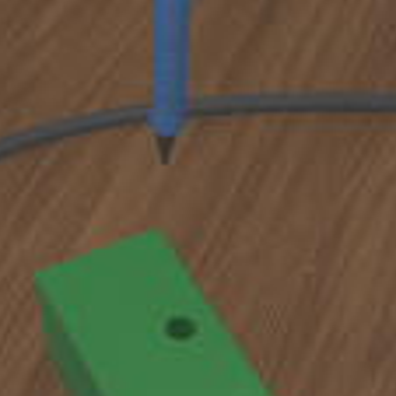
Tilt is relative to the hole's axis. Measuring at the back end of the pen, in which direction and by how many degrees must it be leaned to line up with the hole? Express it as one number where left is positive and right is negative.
+3.9°
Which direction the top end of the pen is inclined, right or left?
It is inclined to the right.
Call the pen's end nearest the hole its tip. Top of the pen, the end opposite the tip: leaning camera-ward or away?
Away
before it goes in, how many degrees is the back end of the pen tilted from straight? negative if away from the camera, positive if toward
-13.3°
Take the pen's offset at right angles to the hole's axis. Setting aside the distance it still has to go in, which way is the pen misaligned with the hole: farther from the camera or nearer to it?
Nearer
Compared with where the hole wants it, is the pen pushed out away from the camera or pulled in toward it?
Pulled in
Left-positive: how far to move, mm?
-2.9 mm
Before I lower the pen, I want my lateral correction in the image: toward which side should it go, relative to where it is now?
The right.
